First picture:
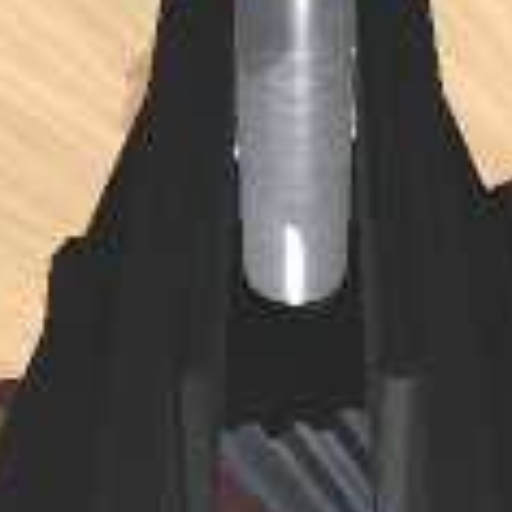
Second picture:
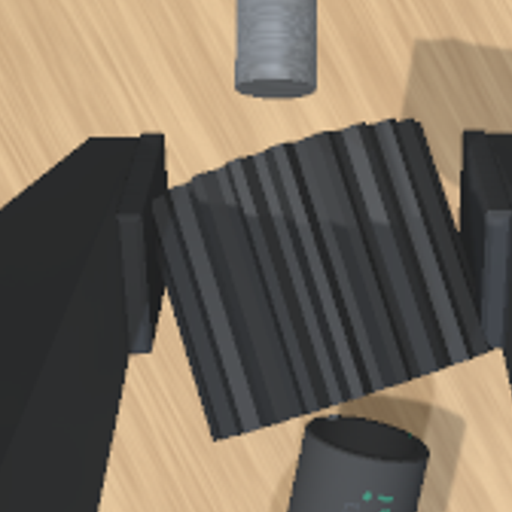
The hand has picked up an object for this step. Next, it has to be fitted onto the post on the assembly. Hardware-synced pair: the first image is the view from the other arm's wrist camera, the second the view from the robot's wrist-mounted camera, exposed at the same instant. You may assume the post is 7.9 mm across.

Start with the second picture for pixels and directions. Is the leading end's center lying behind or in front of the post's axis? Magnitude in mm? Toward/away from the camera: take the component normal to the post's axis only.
3.5 mm behind

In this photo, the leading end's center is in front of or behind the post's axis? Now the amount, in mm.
3.5 mm behind

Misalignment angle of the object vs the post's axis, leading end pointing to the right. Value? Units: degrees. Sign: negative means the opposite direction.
-18

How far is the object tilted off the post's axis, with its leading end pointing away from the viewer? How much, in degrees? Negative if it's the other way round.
-1
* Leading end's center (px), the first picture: [297, 278]
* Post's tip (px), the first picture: [295, 261]
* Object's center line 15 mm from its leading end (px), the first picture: [349, 360]
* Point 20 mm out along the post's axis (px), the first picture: [295, 397]
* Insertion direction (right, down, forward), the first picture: [0.00, -0.69, -0.72]
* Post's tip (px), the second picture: [275, 89]
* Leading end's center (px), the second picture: [283, 169]
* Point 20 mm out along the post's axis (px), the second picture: [272, 295]
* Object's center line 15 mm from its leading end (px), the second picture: [329, 314]
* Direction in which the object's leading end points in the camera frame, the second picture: [-0.31, -0.94, 0.12]
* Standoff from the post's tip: 7.2 mm
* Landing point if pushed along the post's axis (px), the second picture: [284, 98]
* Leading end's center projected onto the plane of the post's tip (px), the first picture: [297, 224]

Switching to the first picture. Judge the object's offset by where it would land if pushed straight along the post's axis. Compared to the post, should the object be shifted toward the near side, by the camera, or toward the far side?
Toward the near side, 3.6 mm.

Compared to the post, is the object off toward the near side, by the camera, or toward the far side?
Toward the far side, 3.6 mm.
